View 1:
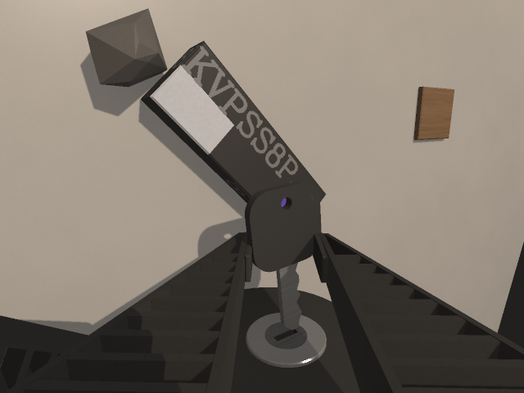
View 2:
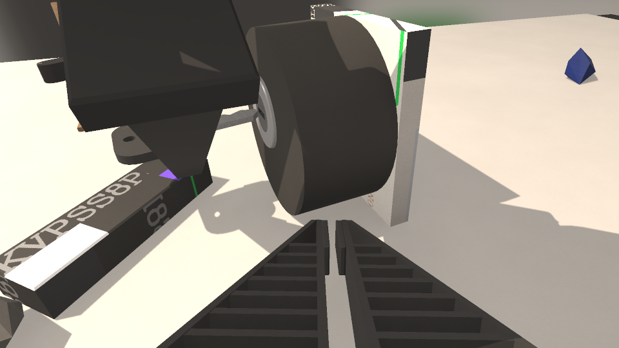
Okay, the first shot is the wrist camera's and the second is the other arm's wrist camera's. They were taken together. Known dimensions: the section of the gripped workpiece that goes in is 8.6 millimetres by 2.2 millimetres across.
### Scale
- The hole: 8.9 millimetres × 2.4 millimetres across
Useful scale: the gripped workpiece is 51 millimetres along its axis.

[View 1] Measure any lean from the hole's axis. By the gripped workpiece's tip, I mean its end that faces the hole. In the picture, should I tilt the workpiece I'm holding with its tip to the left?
Yes

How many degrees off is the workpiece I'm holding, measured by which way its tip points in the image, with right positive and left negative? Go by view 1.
4°

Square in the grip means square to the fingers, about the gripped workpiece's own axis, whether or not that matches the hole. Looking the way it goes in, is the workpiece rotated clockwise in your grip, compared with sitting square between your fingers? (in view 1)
No

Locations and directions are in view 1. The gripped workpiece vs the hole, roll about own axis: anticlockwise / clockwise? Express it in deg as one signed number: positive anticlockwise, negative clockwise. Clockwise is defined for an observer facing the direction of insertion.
-2

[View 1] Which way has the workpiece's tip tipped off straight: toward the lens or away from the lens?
Away from the lens, by 3°.

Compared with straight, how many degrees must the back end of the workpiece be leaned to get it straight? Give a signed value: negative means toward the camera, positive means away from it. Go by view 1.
+3°

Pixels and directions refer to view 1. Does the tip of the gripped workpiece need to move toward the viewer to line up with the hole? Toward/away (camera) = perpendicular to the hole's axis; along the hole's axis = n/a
yes

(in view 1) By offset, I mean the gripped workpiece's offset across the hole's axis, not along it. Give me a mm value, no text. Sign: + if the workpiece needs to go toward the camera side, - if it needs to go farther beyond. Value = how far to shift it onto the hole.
3.2
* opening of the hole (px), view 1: [285, 334]
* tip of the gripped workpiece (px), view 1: [293, 326]
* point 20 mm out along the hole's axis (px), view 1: [286, 281]
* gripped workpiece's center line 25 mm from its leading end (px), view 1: [288, 263]
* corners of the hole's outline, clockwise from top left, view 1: [273, 337], [293, 328], [298, 332], [277, 341]
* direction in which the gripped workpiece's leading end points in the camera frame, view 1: [0.09, 0.96, 0.28]
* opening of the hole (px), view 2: [261, 113]
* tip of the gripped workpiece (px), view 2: [256, 112]
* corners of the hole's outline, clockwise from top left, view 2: [257, 106], [264, 114], [265, 120], [258, 112]
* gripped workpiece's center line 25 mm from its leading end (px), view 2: [192, 128]
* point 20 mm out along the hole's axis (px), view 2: [208, 123]
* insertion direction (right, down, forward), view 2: [0.92, -0.25, 0.29]
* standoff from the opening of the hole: 0.9 mm
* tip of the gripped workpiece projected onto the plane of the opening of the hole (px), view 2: [258, 112]
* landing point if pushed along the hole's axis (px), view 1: [293, 329]
